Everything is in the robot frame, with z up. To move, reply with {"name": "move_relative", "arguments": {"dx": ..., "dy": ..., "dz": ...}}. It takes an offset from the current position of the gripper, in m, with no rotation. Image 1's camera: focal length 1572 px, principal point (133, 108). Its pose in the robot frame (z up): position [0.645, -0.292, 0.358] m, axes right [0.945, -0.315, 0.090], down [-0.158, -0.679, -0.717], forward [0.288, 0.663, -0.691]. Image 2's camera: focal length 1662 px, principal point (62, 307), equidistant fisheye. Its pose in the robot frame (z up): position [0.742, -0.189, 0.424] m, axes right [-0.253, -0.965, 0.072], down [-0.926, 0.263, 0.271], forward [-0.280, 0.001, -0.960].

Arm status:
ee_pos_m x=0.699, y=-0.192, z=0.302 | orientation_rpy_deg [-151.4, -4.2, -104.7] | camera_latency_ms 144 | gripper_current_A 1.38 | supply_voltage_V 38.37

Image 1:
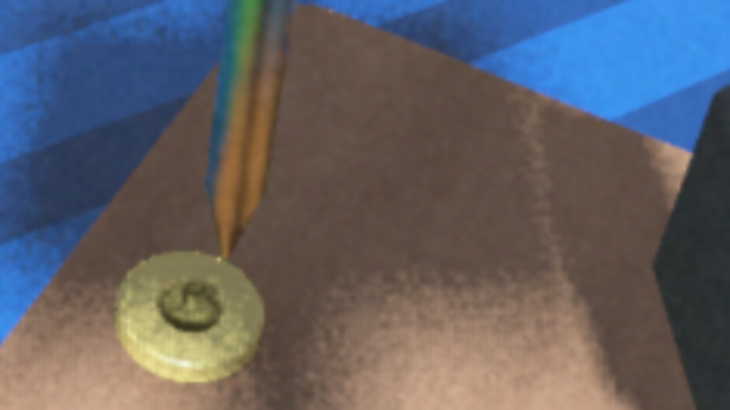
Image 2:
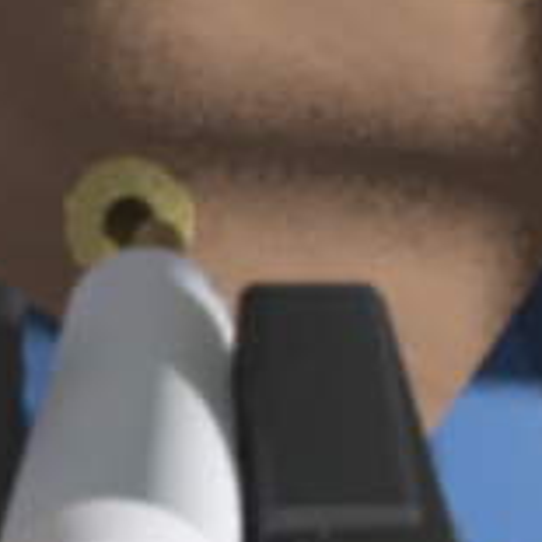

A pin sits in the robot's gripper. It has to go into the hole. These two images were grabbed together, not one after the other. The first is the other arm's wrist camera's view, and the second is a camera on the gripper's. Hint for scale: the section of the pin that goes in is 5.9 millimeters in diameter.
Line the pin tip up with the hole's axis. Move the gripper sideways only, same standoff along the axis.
{"name": "move_relative", "arguments": {"dx": -0.001, "dy": 0.003, "dz": 0.000}}
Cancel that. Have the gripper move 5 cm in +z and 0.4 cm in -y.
{"name": "move_relative", "arguments": {"dx": 0.000, "dy": -0.004, "dz": 0.050}}
